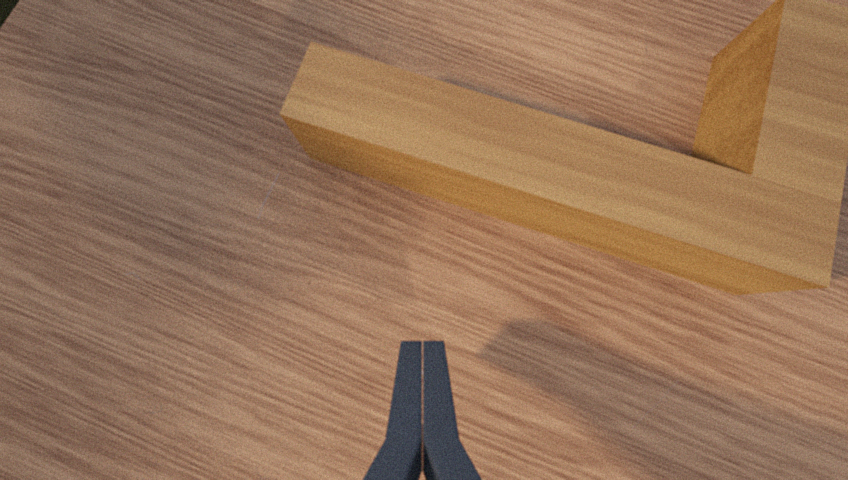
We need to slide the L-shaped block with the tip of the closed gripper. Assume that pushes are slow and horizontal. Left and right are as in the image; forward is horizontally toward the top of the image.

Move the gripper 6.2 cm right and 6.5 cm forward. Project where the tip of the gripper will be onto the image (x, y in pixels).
(621, 143)

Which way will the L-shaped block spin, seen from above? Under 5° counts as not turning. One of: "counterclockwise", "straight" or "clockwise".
straight
